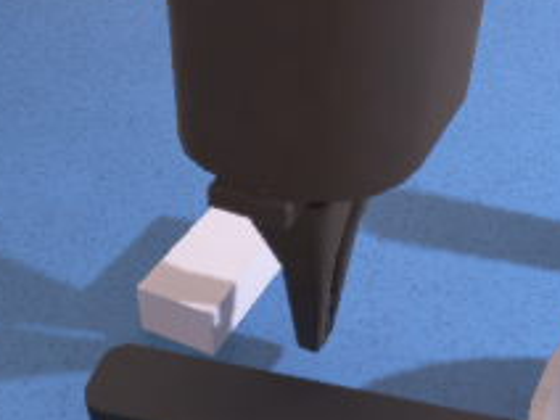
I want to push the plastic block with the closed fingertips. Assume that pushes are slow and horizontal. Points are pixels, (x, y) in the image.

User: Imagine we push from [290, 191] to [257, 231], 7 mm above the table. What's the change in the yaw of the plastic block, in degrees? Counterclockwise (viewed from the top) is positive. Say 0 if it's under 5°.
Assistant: 0
